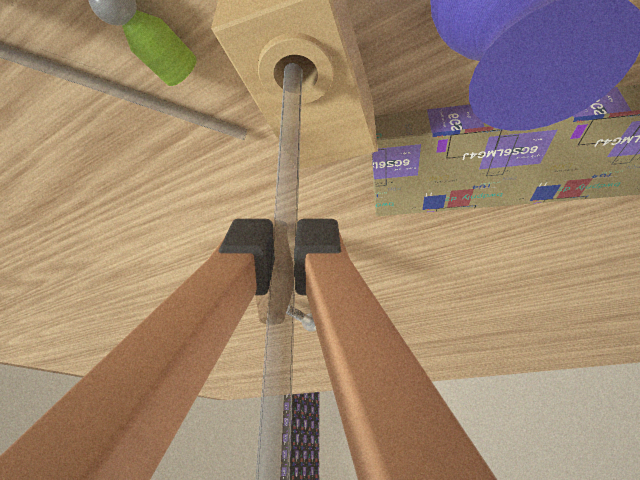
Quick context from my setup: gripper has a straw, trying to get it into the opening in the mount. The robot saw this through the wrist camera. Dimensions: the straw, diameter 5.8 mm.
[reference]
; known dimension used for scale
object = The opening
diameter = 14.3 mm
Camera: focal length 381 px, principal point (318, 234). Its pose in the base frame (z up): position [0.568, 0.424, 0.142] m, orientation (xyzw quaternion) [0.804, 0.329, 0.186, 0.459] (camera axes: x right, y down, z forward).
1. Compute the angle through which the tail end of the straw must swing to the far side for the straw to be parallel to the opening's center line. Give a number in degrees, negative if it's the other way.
0
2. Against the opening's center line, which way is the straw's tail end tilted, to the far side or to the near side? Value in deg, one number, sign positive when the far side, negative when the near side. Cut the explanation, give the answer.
0
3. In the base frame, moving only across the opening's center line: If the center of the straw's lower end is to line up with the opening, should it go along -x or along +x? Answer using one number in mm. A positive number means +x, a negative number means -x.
+1.5
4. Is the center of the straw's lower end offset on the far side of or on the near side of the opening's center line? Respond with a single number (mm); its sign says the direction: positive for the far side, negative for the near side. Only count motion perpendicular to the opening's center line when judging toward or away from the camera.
-1.3
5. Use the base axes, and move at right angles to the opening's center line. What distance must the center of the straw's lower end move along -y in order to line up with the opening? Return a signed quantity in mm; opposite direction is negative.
+0.5
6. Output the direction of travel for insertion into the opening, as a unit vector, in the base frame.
[0.00, 0.00, -1.00]
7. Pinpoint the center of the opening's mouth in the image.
(295, 74)
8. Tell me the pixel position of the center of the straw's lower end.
(293, 71)
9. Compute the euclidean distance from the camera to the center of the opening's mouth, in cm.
13.3 cm
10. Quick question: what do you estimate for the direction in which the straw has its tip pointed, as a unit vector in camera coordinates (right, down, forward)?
[0.00, -0.86, 0.51]
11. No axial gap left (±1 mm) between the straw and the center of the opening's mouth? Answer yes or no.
Yes
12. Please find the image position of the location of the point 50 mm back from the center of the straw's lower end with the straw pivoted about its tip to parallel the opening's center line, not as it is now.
(286, 199)
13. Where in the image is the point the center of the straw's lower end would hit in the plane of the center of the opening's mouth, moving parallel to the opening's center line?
(293, 71)
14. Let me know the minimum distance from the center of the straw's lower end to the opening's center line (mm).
1.6 mm
